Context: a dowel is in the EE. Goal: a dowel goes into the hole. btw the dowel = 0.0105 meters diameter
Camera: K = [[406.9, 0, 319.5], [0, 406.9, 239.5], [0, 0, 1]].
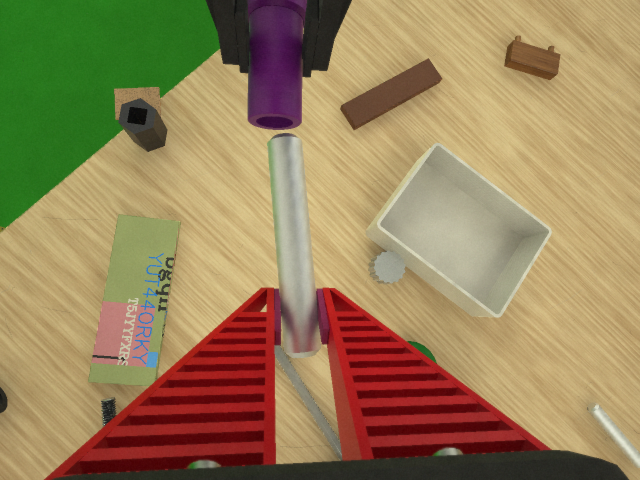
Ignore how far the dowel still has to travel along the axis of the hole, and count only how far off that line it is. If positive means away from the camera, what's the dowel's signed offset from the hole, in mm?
+3.4 mm
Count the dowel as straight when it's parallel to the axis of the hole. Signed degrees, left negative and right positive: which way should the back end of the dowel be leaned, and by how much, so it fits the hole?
-6°
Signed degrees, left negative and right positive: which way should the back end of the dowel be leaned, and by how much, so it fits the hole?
-6°
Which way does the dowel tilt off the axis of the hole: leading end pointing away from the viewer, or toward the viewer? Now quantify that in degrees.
away, 5°
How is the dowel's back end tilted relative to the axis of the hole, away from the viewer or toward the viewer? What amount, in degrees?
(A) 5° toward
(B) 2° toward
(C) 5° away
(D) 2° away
A
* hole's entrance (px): (274, 122)
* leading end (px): (284, 137)
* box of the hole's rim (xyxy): [256, 116, 293, 127]
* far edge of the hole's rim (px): (274, 127)
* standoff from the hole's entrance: 3.4 mm
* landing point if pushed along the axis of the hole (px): (284, 126)
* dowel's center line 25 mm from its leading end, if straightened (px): (282, 220)
